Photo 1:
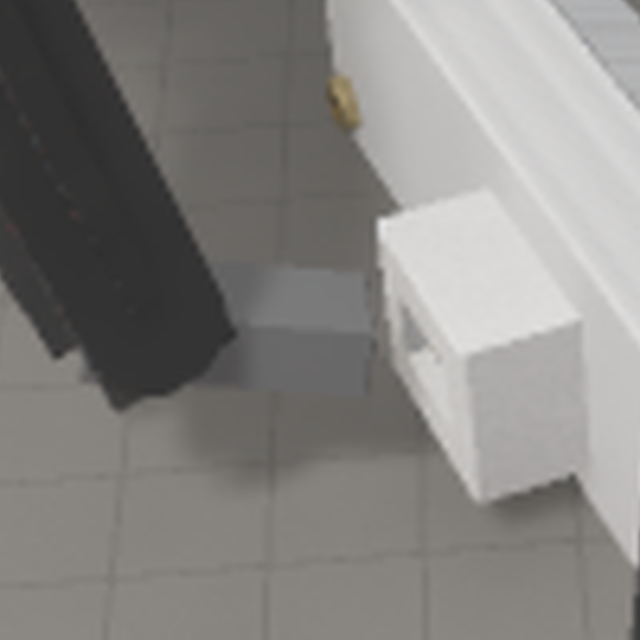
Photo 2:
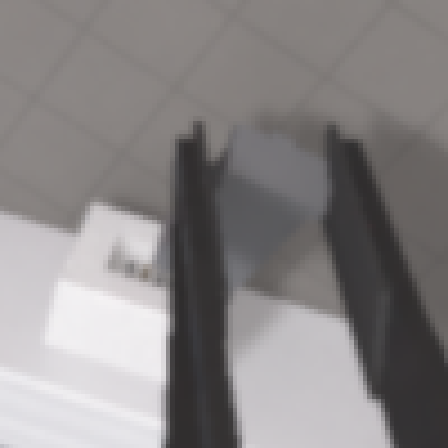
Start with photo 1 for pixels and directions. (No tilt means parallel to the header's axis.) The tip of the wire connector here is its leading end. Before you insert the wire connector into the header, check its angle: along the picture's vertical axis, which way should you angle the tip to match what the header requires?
Up
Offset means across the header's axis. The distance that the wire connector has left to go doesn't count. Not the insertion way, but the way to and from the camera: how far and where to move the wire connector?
3.0 mm closer to the camera
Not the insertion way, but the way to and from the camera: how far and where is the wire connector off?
3.0 mm too far from the camera
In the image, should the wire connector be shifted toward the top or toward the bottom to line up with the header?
Toward the bottom
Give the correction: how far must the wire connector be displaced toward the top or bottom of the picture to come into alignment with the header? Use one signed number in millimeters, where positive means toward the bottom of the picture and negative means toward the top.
+3.8 mm
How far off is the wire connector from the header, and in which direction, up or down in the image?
3.8 mm up
